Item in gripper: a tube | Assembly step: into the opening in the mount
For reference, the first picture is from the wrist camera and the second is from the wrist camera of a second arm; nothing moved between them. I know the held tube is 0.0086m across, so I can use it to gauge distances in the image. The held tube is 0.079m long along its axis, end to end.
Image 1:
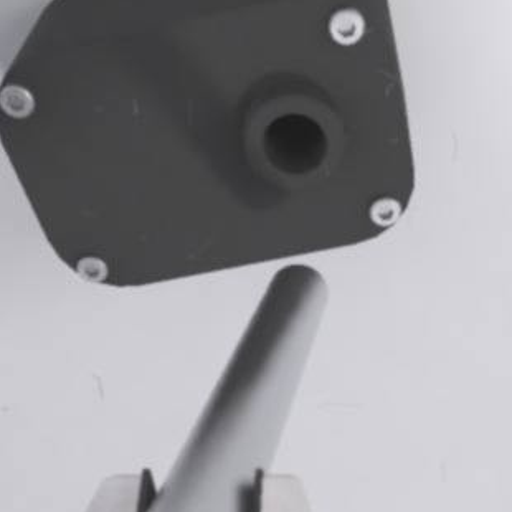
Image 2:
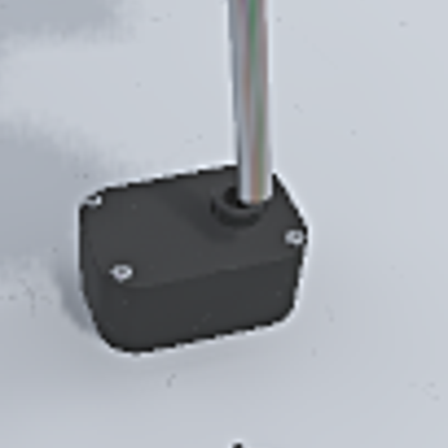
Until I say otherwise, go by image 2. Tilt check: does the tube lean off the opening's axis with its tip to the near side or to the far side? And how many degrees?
15° to the near side

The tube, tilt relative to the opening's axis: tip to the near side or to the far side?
Near side

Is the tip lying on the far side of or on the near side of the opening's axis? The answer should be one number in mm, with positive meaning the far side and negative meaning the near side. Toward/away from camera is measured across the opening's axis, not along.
-14.9

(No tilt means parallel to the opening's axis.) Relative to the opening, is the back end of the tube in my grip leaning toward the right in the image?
No
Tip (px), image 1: [298, 293]
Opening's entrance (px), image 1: [294, 145]
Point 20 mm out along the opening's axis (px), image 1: [290, 217]
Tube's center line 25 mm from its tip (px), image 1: [270, 358]
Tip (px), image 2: [255, 194]
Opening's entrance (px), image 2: [239, 195]
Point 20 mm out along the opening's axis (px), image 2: [247, 136]
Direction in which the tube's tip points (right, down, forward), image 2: [0.12, 0.79, 0.60]
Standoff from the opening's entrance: 14.2 mm
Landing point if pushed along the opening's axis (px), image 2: [249, 235]
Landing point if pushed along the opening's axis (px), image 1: [300, 240]

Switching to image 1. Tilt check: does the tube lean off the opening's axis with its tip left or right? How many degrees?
7° right

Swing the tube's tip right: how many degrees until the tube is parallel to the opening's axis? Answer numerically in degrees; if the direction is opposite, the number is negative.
-7

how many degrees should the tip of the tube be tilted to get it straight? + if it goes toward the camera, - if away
+16°

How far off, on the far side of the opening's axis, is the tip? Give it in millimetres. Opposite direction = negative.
+15.4

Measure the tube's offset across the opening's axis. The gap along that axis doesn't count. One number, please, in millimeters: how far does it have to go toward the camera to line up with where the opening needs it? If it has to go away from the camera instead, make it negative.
+15.4 mm
